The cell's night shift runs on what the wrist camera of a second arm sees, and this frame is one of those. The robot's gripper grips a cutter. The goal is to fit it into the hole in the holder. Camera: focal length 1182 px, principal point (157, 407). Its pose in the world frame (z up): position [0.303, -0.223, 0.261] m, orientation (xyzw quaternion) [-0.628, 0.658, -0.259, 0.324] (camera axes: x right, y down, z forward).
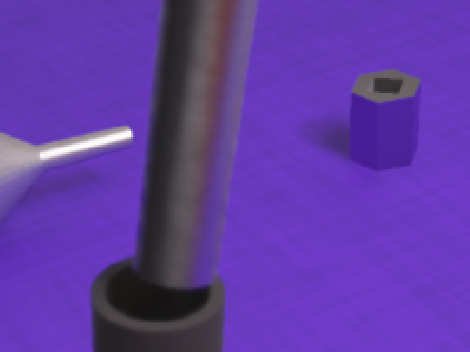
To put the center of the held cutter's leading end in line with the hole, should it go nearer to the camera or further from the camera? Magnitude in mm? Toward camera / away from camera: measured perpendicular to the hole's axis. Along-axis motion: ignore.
Nearer, 1 mm

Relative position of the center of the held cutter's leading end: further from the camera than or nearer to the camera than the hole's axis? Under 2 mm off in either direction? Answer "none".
none

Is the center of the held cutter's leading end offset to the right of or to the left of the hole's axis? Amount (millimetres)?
Right, 2 mm

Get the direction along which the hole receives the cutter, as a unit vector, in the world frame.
[-0.01, 0.10, -0.99]

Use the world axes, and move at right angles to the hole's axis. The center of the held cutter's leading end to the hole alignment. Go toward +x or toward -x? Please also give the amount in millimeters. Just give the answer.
-x, 1 mm

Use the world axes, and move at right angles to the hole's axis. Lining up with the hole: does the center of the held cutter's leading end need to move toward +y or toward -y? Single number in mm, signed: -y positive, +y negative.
-2

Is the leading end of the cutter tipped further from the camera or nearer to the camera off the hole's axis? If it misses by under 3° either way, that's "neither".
Nearer

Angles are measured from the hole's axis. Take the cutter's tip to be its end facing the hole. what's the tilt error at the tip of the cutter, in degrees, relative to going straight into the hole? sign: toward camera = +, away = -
+9°

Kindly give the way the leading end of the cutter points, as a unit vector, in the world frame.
[-0.16, 0.21, -0.96]

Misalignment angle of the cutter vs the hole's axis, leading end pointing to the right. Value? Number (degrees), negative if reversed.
-6

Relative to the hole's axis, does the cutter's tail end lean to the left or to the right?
Right

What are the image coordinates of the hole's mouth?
(157, 290)

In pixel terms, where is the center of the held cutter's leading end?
(174, 276)

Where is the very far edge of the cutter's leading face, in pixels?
(173, 262)

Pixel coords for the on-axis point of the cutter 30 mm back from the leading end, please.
(205, 30)

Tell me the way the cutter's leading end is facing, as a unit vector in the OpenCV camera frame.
[-0.11, 0.85, 0.52]

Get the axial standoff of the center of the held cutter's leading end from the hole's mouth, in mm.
2 mm

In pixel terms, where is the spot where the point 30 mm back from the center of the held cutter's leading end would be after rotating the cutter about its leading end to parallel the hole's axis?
(176, 43)

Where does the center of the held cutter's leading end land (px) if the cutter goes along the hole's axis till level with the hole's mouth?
(174, 287)
